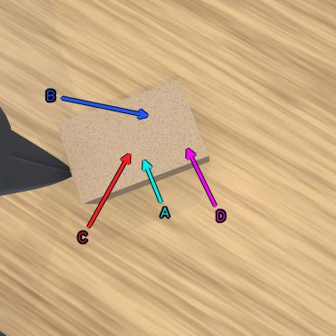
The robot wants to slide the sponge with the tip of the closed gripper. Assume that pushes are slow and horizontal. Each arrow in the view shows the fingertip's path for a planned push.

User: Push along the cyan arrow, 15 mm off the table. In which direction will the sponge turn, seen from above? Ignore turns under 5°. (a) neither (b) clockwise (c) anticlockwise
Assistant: a
